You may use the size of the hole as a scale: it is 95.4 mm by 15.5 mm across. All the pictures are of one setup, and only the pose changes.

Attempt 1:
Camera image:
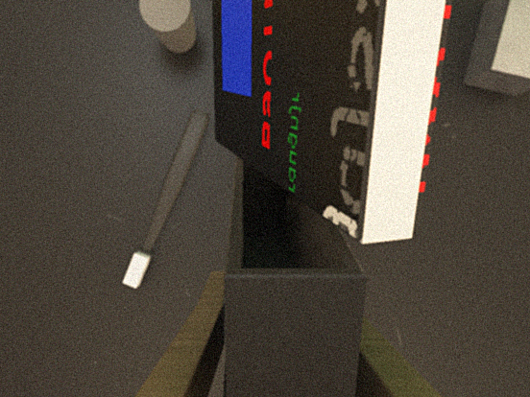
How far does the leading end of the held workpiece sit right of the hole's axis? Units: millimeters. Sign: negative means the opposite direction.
1.0
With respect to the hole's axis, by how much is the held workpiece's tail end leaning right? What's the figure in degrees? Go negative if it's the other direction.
0
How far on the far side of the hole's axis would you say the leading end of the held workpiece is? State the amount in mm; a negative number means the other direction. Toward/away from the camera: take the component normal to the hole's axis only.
-3.4
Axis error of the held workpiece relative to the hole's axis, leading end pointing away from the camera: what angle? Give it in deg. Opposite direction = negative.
0
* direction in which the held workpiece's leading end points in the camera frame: [0.00, 0.94, 0.35]

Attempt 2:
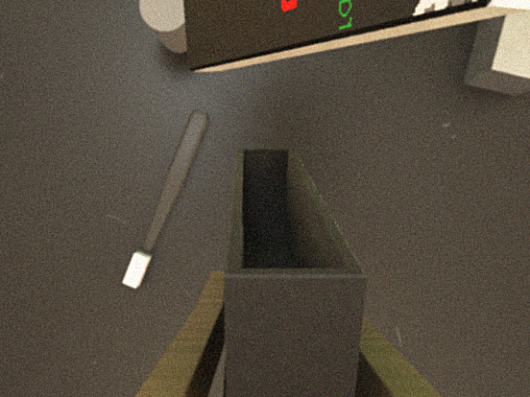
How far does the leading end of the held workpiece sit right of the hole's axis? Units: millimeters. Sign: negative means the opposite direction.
4.0
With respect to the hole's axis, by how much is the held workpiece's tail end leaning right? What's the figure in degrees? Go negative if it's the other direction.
-3
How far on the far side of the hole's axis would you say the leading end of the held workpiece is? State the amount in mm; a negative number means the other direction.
-6.9
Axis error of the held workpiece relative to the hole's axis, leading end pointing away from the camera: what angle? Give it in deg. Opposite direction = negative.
-5
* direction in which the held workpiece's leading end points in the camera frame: [0.05, 0.96, 0.27]
